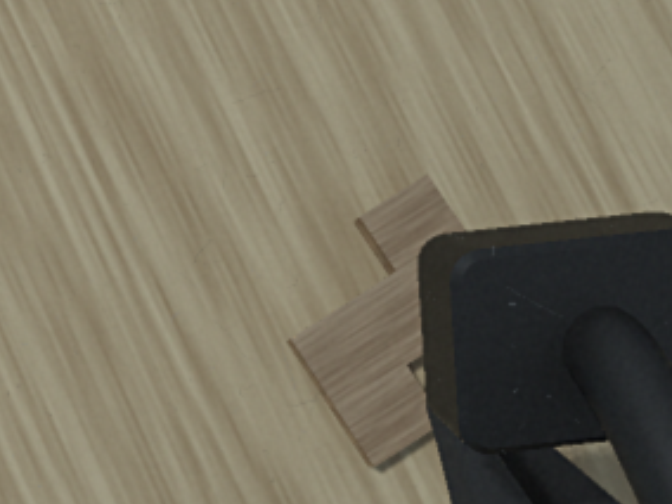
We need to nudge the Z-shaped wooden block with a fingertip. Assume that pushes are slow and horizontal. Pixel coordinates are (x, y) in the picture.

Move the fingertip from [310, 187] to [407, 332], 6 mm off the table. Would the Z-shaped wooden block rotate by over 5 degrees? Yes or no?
No

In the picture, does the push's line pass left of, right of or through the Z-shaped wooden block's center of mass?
Through it

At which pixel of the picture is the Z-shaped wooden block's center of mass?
[397, 319]
